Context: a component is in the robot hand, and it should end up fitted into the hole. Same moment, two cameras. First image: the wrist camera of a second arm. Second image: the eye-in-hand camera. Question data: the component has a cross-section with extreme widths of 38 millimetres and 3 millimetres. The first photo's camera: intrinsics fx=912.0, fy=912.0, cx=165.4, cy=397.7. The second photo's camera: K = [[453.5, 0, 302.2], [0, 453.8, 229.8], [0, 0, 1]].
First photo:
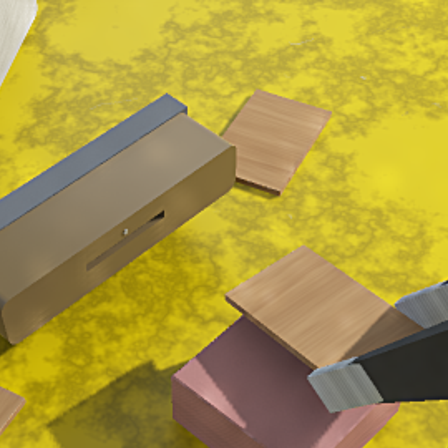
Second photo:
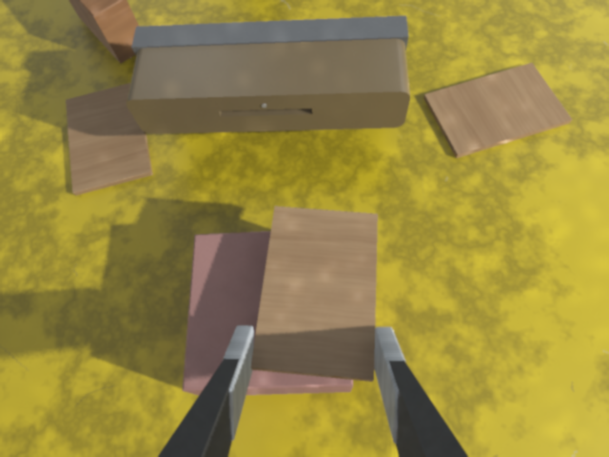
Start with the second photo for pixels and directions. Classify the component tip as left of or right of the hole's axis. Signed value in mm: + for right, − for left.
+24.6

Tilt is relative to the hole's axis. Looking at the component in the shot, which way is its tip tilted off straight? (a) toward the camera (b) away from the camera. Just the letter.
b

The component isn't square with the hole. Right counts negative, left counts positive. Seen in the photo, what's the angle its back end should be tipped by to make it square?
-5°

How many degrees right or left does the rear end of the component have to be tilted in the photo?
5° right.

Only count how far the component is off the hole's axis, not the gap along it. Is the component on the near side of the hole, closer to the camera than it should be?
Yes

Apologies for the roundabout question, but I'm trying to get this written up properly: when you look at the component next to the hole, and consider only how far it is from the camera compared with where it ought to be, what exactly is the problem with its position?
It's too close to the camera
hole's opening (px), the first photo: [126, 240]
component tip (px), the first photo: [264, 271]
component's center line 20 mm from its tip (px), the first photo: [304, 301]
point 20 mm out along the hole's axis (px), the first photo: [163, 269]
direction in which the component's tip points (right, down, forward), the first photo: [-0.63, -0.58, 0.52]
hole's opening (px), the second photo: [265, 112]
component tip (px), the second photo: [325, 211]
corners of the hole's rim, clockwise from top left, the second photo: [218, 111], [312, 108], [312, 114], [220, 116]
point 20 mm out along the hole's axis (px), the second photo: [263, 153]
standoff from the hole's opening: 46.0 mm
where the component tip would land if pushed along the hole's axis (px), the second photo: [325, 111]
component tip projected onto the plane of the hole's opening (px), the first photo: [174, 207]
